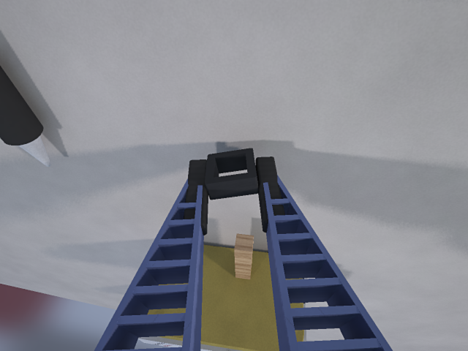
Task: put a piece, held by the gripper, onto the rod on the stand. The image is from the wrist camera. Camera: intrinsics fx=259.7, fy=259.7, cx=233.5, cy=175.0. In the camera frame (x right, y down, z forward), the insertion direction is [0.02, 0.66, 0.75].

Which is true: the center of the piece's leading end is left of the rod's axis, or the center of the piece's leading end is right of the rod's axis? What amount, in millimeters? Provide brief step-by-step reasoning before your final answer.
Leading end at (233, 181), rod at (244, 242)
Gap along the axis ≈ 51.2 mm
Pushed straight on, it lands at (235, 242)
Its miss has a component of 8.3 px left
Scale that way ≈ 1.84 px/mm
Offset = 8.3 / 1.84 = 4.5 mm
So: left, 4.5 mm
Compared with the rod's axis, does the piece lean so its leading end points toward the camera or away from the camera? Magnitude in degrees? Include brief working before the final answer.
Leading end at (233, 181)
10 mm back along its center line: (229, 161)
If it were straight, that would be at (233, 163)
The difference has a component of 3.1 px away from the camera
At about 1.93 px/mm, that's 3.1 / 1.93 = 1.6 mm
Its tail end leans asin(1.6 / 10) = 9° that way, so its leading end points toward the camera
So: toward, 9°
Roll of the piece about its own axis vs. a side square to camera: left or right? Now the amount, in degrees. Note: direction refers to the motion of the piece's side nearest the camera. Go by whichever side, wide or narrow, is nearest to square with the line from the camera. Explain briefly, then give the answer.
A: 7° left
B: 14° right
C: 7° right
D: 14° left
Across its leading end, its midline runs from (210, 184) to (257, 177)
Square to the camera, that would run from (210, 186) to (256, 176)
So it's rolled about 7° left
So: A
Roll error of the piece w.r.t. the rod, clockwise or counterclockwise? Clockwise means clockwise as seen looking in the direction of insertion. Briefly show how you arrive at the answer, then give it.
Across its leading end, its midline runs from (210, 184) to (257, 177)
Matched to the rod, that would run from (211, 181) to (257, 180)
So it's rolled about 10° counterclockwise
So: counterclockwise
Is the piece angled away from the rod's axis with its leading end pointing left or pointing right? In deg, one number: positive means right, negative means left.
8
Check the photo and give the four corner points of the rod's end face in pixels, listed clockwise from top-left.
(236, 233), (253, 235), (252, 251), (234, 249)
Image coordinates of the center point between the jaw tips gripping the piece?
(232, 164)
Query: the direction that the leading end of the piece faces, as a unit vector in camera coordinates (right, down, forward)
[0.16, 0.77, 0.62]
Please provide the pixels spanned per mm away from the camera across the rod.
1.7
